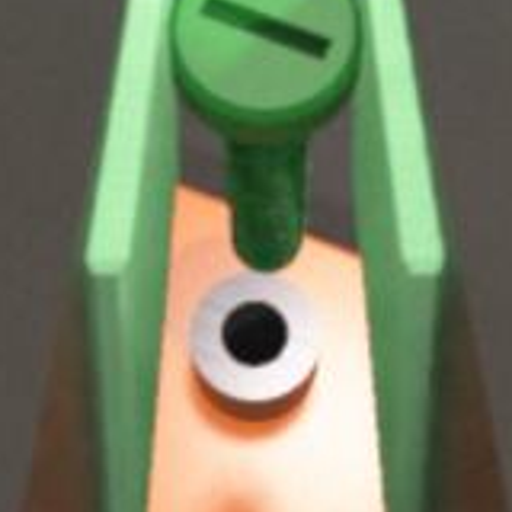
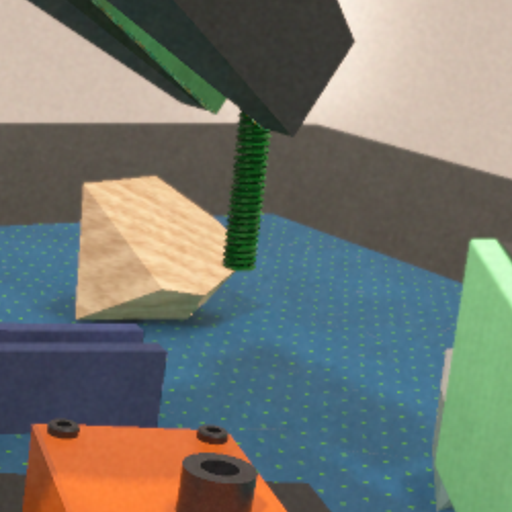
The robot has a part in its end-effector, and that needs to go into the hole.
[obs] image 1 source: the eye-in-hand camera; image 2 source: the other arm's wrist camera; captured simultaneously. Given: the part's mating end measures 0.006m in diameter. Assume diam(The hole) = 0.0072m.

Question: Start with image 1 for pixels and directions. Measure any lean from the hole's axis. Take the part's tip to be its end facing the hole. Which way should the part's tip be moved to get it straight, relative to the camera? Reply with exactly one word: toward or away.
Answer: toward
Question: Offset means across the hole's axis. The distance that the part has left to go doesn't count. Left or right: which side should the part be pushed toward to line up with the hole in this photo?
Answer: left
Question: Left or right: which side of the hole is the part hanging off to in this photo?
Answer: right
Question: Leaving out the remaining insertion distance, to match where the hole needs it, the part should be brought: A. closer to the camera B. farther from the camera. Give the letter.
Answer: B
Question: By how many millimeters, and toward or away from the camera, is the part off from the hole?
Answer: 4 mm toward the camera.
